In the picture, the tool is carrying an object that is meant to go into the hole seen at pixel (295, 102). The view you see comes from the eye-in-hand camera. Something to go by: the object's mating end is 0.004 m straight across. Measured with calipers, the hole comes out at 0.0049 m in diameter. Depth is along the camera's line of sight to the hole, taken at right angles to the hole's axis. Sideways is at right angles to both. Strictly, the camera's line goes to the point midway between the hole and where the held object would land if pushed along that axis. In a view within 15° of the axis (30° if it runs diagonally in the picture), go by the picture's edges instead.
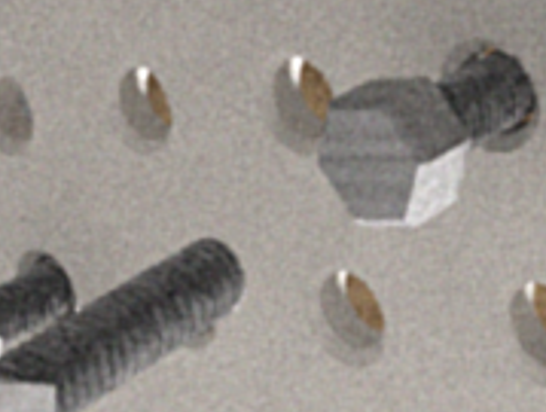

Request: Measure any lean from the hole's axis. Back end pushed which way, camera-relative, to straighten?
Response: Away from the camera.
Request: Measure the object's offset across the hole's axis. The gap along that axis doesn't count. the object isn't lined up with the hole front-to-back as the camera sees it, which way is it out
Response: forward, toward the camera
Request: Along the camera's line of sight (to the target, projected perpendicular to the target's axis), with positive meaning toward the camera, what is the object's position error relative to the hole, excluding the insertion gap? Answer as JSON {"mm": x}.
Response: {"mm": 3.1}
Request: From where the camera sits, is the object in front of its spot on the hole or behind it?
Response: in front
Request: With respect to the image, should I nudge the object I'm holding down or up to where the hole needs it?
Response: up
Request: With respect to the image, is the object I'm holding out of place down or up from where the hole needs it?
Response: down
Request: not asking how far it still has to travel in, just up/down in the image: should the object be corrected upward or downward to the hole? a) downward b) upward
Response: b
